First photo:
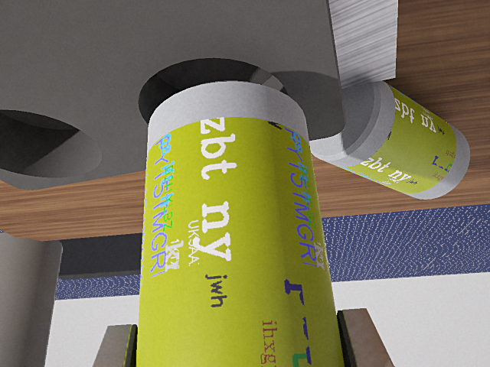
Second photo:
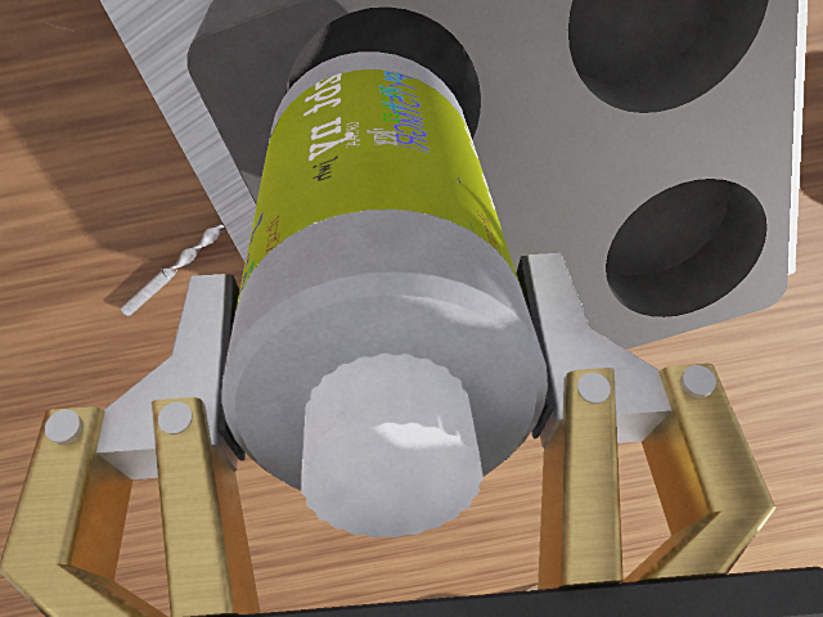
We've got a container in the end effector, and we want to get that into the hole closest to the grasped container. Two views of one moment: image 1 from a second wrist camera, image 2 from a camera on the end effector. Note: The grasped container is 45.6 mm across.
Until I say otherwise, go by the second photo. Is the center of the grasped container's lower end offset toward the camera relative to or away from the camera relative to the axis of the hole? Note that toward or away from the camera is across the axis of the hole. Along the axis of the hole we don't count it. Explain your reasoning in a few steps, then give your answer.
The second photo: leading end at (370, 147), hole at (384, 110)
The first photo: leading end at (227, 127), hole at (215, 110)
Let g be the gap along the axis, d the offset away from the second photo's camera, and s the offset to the right in the second photo
s ≈ -4.6 mm
In the second photo it looks 7.6 mm out along the axis: 0.37 g + 0.93 d + 0.03 s = 7.6
In the first photo it looks 5.1 mm out along the axis: 0.81 g - 0.57 d + 0.11 s = 5.1
Solving: g = 10.0 mm, d = 4.3 mm
Answer: Away
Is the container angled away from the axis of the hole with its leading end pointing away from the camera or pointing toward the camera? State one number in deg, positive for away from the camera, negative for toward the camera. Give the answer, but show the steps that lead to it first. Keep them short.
If it were straight, the container would be seen about 24° from end-on
It's seen about 25° from end-on
Its back end leans 25 - 24 = 1° away from the camera, so its leading end points toward the camera
Answer: -1
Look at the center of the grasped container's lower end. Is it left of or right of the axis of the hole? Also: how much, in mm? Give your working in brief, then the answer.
Leading end at (370, 147), hole at (384, 110)
Gap along the axis ≈ 9.9 mm
Pushed straight in, it lands at (368, 130)
Its miss has a component of 19.1 px left
Scale that way ≈ 4.12 px/mm
Offset = 19.1 / 4.12 = 4.6 mm
Answer: Left, 4.6 mm
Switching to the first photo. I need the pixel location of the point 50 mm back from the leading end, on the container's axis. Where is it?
(236, 299)
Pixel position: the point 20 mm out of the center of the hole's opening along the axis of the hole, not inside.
(215, 166)
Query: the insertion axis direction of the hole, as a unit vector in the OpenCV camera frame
[-0.03, -0.90, 0.43]
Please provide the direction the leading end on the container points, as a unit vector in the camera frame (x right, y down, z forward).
[-0.06, -0.89, 0.45]
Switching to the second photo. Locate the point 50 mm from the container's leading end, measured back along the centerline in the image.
(378, 271)
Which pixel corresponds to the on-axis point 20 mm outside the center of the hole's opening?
(390, 144)
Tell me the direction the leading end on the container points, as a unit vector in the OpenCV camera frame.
[-0.07, -0.62, 0.78]
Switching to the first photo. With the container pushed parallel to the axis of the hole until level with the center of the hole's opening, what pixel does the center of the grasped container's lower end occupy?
(227, 100)
